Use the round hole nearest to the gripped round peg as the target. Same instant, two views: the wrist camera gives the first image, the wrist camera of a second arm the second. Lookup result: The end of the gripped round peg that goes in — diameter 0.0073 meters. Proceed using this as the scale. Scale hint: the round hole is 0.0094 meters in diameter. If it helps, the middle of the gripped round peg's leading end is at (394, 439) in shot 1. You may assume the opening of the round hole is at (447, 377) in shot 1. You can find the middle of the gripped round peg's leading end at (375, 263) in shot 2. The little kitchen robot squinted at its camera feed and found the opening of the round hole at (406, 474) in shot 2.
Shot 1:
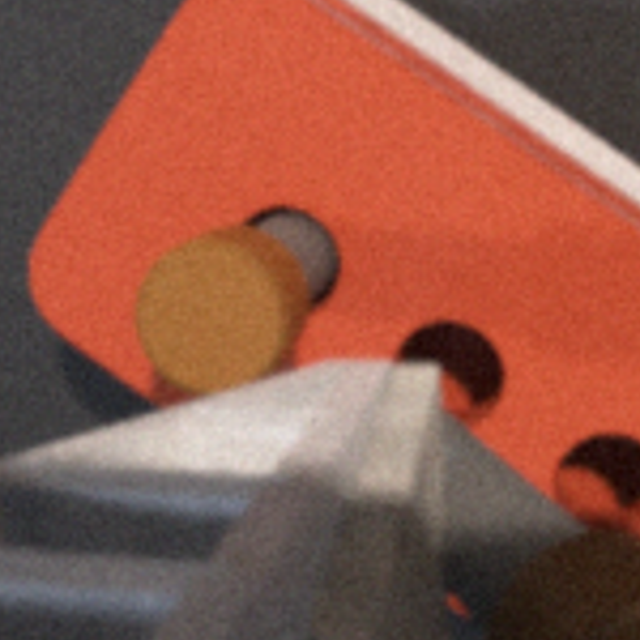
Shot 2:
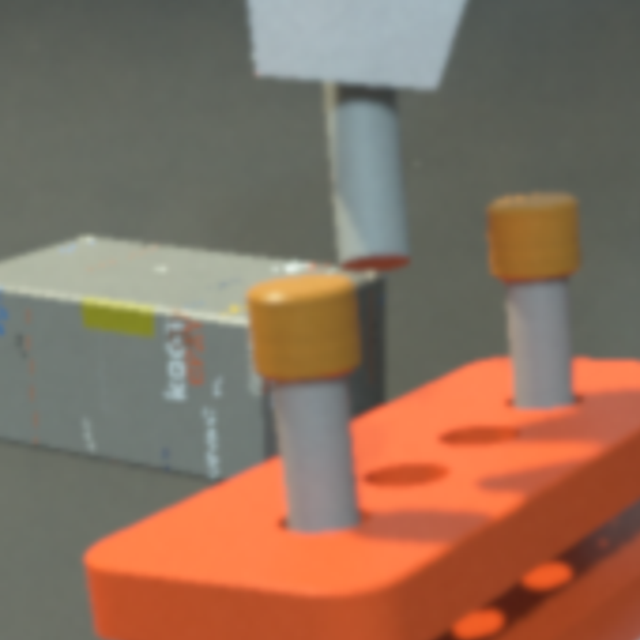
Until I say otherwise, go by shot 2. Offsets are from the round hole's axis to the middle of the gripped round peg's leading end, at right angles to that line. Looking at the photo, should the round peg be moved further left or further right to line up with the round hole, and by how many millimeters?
Further right, 1.3 mm

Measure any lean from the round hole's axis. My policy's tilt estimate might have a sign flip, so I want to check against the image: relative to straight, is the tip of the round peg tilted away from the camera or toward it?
The tip is tilted toward the camera.

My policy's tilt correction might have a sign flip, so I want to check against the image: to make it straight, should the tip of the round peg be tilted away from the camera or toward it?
The tip should be tilted away from the camera.

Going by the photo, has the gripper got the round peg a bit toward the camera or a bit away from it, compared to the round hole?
A bit toward the camera, 1.3 mm.

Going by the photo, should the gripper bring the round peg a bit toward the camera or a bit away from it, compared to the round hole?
A bit away from the camera, 1.3 mm.
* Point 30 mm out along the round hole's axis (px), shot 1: (399, 494)
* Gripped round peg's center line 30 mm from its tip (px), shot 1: (575, 620)
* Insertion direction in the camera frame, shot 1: [0.02, -0.10, 1.00]
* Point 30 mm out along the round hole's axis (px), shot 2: (381, 188)
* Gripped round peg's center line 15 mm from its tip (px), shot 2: (363, 119)
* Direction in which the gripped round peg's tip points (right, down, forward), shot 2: [0.08, 0.99, -0.08]
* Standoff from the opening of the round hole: 22.7 mm
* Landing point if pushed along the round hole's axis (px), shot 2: (394, 479)
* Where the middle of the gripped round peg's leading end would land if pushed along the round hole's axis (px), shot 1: (432, 360)
